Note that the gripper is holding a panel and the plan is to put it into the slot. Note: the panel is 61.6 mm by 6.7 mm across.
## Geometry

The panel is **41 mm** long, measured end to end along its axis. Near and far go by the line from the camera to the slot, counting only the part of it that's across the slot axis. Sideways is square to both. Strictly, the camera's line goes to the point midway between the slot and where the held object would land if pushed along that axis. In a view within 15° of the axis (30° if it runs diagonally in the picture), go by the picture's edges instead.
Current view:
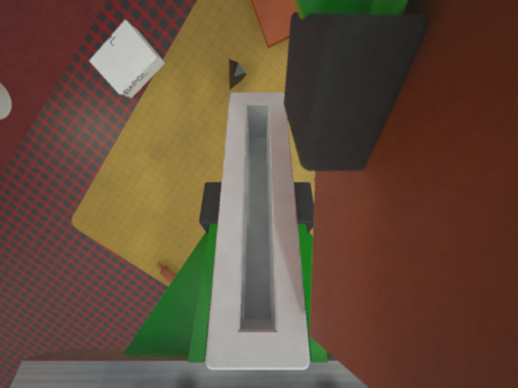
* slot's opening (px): [257, 187]
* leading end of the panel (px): [327, 189]
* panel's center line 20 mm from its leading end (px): [366, 134]
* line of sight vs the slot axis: 27 degrees
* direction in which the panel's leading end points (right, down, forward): [0.00, 0.45, 0.89]
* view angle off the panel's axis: 32 degrees
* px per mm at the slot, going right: 3.8
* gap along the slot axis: 2.1 mm
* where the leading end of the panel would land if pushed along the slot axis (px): [325, 193]
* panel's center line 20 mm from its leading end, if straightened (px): [366, 134]

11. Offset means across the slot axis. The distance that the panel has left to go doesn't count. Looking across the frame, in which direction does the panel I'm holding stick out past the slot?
To the right.

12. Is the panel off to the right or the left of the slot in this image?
The right

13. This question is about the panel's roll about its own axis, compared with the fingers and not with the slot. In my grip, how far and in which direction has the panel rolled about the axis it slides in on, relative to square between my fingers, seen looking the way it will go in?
9° clockwise

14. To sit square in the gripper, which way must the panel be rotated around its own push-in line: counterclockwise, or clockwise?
It must be rotated counterclockwise, by 9 degrees.

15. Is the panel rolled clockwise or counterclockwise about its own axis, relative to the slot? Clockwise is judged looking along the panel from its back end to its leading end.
clockwise

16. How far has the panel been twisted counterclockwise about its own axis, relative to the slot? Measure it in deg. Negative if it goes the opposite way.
-9
